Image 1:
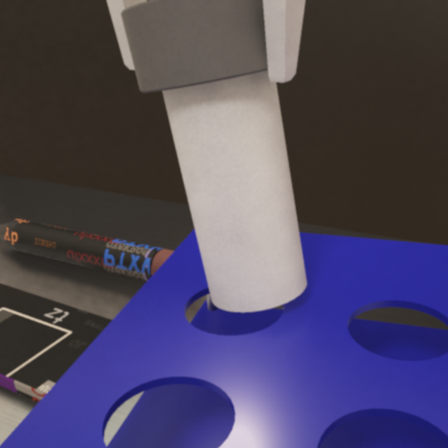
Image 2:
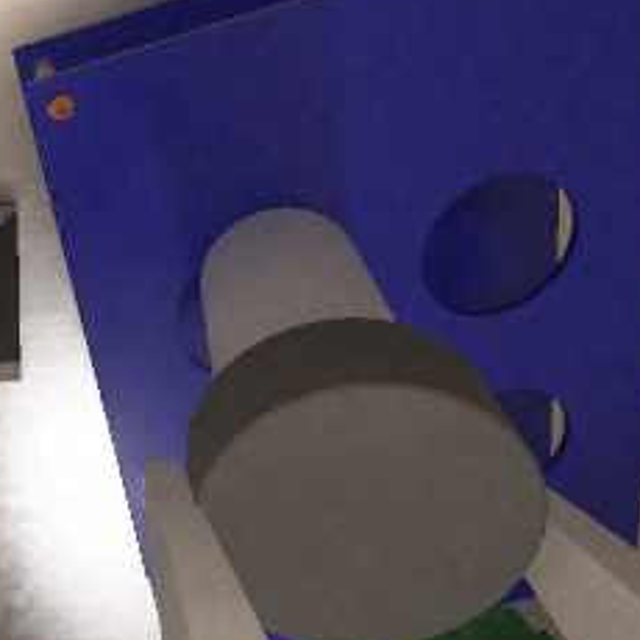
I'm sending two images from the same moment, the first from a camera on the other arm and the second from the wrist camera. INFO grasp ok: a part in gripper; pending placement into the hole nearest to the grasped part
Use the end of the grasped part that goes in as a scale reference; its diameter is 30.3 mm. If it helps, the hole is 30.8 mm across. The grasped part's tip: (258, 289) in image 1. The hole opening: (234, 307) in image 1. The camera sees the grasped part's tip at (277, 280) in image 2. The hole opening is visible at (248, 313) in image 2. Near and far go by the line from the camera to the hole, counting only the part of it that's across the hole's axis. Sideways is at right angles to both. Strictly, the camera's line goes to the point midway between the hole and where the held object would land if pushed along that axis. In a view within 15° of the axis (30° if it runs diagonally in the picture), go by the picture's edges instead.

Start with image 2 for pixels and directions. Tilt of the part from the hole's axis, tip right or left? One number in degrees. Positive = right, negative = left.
8
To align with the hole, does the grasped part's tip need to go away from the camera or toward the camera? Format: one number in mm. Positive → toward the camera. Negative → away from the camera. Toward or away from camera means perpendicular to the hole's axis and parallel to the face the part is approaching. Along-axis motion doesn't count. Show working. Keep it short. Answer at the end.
Image 2: tip at (277, 280), hole at (248, 313)
Image 1: tip at (258, 289), hole at (234, 307)
Let g be the gap along the axis, d the offset away from image 2's camera, and s the offset to the right in image 2
s ≈ 8.4 mm
In image 2 it looks -2.6 mm out along the axis: 0.51 g + 0.86 d - 0.03 s = -2.6
In image 1 it looks 5.1 mm out along the axis: 0.85 g - 0.53 d + 0.04 s = 5.1
Solving: g = 2.8 mm, d = -4.4 mm
So: -4.4
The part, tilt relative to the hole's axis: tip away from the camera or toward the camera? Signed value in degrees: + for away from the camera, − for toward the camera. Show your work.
Tip at (277, 280)
50 mm back along its center line: (319, 402)
If it were straight, that would be at (379, 407)
The difference has a component of 32.0 px toward the camera
At about 5.22 px/mm, that's 32.0 / 5.22 = 6.1 mm
Its tail end leans asin(6.1 / 50) = 7° that way, so its tip points away from the camera
So: 7
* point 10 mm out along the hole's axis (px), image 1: (232, 278)
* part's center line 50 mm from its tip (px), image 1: (227, 126)
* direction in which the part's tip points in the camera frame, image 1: [0.18, 0.89, 0.42]
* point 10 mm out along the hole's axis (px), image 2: (263, 334)
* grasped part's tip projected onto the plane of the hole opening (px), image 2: (273, 274)
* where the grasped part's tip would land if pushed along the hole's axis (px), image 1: (259, 297)
